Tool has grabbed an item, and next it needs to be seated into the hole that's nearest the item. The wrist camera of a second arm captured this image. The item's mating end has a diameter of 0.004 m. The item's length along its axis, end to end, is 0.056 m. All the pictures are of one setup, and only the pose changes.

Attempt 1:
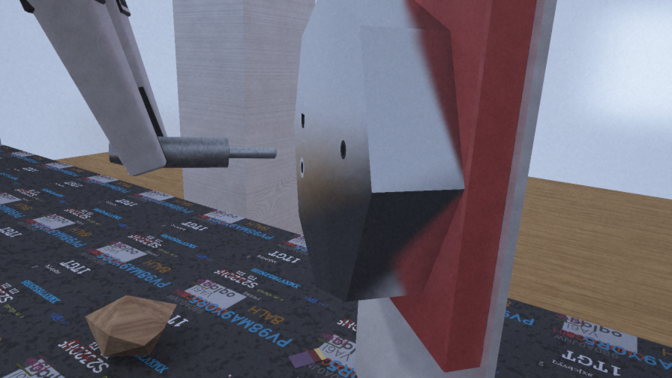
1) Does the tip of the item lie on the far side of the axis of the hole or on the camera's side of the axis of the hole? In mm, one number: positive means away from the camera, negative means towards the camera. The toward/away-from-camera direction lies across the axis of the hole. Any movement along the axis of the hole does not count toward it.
3.4

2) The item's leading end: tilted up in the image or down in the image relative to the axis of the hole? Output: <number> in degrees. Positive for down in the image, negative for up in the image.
1

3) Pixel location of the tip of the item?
(276,153)

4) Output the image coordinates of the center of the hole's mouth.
(343,149)

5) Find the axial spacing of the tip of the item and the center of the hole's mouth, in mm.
25.5

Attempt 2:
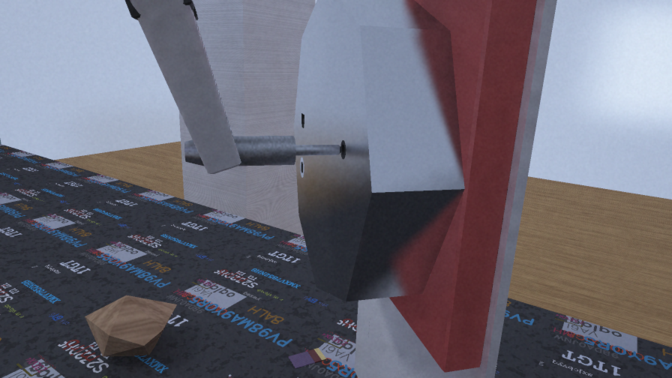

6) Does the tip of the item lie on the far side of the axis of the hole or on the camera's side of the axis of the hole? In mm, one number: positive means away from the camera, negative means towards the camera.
0.0

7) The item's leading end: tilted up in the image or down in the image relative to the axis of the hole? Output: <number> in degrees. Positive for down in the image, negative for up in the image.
0

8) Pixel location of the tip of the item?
(339,149)

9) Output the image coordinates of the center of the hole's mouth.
(343,149)

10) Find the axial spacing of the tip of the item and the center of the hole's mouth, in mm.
1.3

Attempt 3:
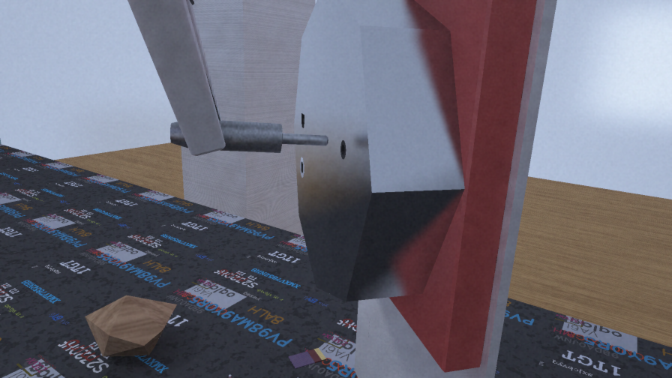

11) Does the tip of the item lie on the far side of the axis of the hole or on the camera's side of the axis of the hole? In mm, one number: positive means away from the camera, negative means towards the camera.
1.0

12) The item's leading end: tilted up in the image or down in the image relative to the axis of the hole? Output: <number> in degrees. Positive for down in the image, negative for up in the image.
3

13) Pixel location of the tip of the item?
(327,140)

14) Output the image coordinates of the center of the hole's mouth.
(343,149)

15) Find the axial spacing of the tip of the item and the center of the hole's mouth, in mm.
6.0

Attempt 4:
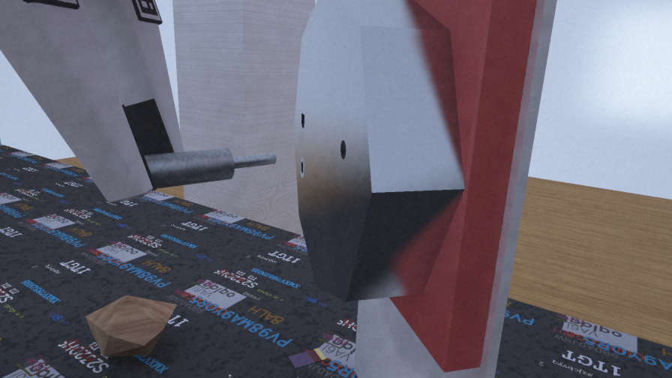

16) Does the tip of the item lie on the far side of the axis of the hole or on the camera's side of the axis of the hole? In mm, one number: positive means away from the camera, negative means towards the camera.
-0.9

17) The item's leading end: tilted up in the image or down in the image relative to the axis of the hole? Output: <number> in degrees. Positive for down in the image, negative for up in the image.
-4

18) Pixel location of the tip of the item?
(274,158)

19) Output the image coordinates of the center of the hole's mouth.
(343,149)

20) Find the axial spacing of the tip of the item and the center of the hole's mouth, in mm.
26.5
